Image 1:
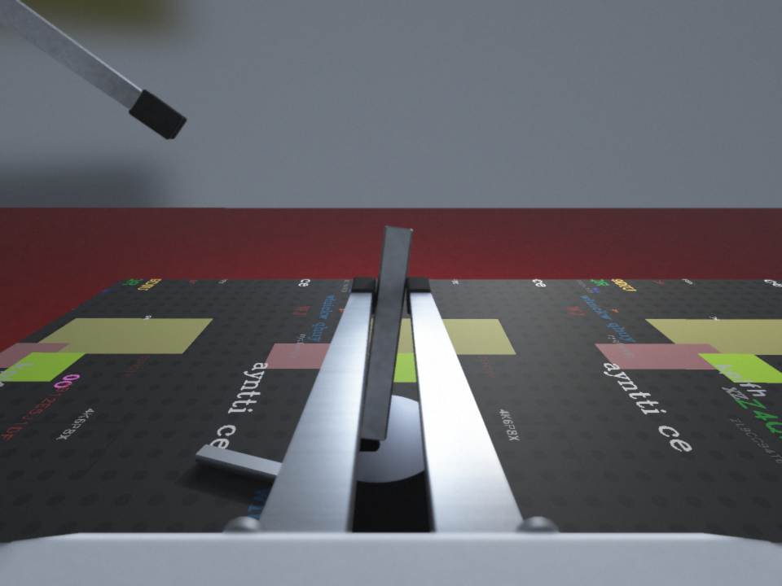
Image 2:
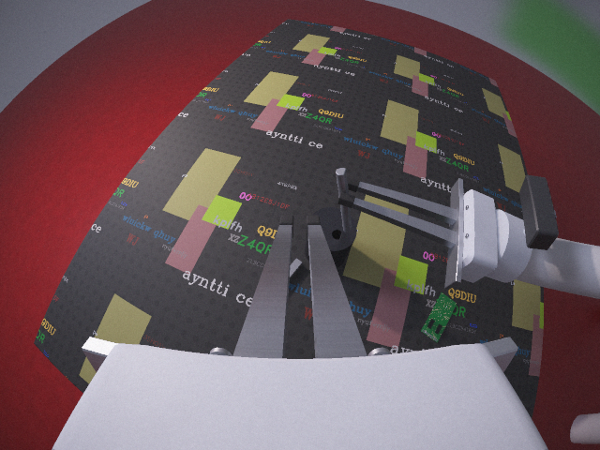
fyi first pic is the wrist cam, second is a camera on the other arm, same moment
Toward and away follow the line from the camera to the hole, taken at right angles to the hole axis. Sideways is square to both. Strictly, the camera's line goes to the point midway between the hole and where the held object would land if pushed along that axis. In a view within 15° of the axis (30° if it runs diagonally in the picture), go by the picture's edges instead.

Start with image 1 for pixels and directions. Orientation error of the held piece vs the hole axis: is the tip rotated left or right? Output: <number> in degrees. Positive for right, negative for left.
-8.2
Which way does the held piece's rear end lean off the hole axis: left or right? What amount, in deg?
right, 8.2 degrees
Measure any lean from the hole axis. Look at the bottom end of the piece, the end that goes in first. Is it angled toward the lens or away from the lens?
toward
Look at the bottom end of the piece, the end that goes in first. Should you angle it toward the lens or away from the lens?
away
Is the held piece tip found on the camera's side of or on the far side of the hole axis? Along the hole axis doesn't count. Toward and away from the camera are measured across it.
camera's side
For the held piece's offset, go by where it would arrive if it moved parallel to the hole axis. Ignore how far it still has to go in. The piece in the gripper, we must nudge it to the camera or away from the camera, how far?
Away from the camera, 10 mm.
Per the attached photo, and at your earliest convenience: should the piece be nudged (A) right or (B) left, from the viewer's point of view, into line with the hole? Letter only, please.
B
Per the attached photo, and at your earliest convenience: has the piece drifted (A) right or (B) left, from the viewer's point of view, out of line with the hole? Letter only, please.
A
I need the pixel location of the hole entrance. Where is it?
(364, 444)
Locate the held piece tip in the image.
(372, 437)
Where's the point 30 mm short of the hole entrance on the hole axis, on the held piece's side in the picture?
(362, 384)
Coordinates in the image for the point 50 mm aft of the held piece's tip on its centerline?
(388, 312)
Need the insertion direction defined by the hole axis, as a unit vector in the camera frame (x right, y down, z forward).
[0.00, 0.93, 0.36]
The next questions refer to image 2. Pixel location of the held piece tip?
(348, 229)
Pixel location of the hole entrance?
(337, 234)
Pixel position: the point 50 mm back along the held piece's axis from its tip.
(344, 197)
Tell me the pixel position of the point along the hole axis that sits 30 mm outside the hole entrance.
(342, 221)
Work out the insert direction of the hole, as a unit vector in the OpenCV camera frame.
[-0.04, 0.49, 0.87]
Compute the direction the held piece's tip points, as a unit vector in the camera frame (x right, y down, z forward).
[0.20, 0.65, 0.73]
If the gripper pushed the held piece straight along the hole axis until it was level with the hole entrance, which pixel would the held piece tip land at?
(346, 234)
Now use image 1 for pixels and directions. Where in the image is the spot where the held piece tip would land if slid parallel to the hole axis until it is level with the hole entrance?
(372, 460)
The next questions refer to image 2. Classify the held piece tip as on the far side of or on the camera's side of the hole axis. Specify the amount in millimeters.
far side, 5 mm
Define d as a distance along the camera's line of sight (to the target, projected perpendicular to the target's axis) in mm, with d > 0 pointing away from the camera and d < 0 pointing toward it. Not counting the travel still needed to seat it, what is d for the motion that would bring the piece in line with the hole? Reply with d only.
-5
